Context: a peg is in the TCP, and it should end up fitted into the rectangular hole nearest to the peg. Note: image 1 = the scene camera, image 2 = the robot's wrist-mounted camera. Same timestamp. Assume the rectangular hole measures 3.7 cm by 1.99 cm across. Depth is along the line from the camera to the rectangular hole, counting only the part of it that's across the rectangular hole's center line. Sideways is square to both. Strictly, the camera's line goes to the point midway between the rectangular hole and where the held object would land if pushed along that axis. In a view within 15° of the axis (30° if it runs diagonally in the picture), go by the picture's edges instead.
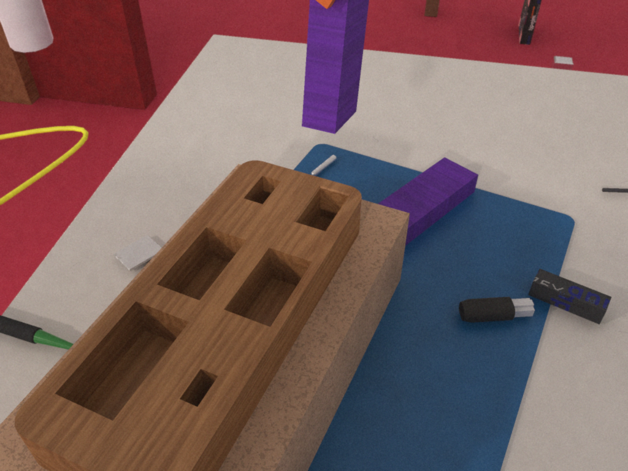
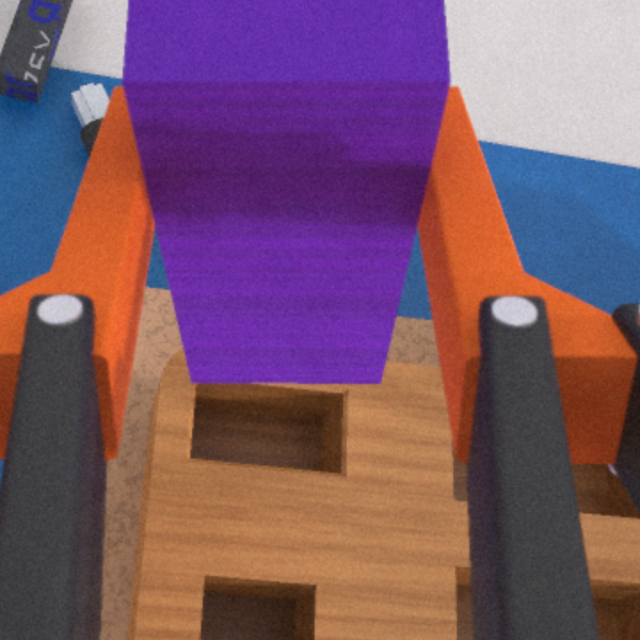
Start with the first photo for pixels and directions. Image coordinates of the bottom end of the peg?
(329, 118)

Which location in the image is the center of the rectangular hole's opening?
(322, 207)

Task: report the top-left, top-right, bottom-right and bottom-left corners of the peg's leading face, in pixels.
(301, 126), (325, 104), (356, 111), (335, 134)

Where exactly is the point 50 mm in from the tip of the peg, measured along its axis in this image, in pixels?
(338, 29)

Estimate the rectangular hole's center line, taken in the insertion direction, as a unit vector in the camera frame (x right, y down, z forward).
[0.00, 0.73, 0.69]

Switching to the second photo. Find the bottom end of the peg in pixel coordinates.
(285, 335)

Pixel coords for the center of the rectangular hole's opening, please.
(269, 424)

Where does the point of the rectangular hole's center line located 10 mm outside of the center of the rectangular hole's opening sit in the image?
(276, 412)

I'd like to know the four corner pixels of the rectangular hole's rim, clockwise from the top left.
(197, 376), (344, 392), (342, 472), (190, 457)

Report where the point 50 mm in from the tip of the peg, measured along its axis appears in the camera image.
(285, 228)

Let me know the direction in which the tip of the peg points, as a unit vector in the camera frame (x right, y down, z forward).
[0.03, 0.48, 0.88]

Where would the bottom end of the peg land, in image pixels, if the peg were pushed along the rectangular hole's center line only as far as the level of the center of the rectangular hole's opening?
(239, 418)

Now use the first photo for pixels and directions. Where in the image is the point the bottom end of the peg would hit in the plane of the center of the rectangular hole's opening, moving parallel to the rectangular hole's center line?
(328, 200)

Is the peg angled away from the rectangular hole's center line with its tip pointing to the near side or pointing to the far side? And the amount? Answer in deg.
Near side, 10 degrees

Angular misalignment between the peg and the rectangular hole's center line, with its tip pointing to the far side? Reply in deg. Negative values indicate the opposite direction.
-10

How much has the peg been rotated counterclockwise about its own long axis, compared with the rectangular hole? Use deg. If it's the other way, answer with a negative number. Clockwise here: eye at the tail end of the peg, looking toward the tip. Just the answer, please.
+3

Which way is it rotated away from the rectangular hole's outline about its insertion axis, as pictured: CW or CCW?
CCW

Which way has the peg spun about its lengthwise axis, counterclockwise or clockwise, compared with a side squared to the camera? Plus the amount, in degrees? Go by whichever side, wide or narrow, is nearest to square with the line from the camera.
Clockwise, 18 degrees

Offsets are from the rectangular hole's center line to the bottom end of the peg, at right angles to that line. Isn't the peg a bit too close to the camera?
No

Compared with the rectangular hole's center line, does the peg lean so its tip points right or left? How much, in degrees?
Left, 4 degrees

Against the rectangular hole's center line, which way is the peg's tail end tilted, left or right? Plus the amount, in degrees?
Right, 4 degrees
